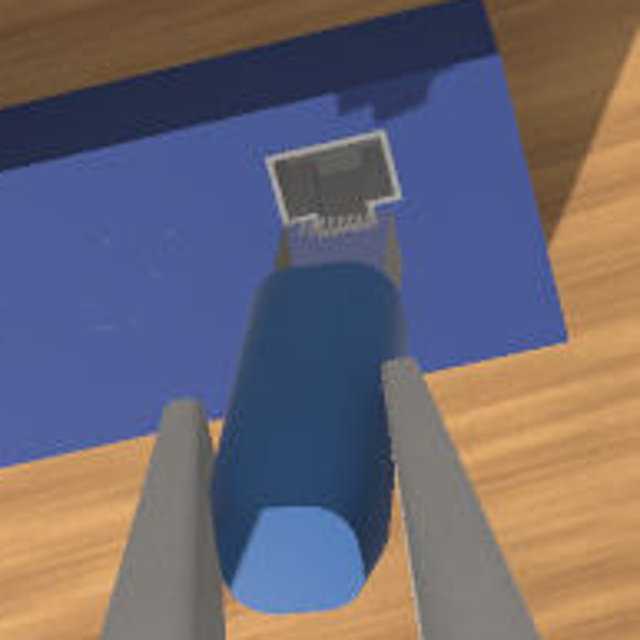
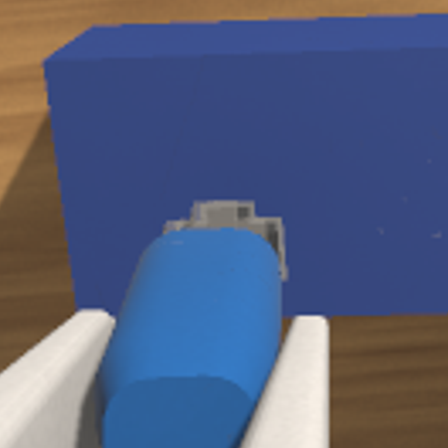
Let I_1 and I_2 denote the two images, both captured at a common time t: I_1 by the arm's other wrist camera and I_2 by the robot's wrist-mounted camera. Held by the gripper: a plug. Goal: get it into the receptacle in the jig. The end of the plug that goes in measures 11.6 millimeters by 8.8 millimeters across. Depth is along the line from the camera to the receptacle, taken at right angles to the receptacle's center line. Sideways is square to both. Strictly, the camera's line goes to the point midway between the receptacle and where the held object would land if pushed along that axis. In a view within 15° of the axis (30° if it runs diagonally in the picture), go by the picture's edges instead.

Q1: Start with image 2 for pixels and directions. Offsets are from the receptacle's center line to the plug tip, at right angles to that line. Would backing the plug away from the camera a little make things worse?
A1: No

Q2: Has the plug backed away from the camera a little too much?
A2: No

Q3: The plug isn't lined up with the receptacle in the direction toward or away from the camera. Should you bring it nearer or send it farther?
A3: Farther

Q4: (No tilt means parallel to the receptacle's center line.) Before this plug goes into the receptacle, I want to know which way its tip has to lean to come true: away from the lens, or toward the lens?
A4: Toward the lens

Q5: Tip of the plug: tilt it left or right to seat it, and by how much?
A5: Right by 5°

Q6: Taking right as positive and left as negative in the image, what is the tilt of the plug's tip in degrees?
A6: -5°

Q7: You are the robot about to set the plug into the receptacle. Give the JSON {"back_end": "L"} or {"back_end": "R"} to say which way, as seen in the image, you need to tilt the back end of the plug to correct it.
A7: {"back_end": "L"}

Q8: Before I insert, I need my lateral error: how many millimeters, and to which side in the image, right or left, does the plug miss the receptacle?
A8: 1.8 mm, left

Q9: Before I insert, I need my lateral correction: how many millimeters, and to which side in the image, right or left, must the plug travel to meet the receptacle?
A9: 1.8 mm, right

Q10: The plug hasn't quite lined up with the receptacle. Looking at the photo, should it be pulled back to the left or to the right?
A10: It should be pulled back to the right.
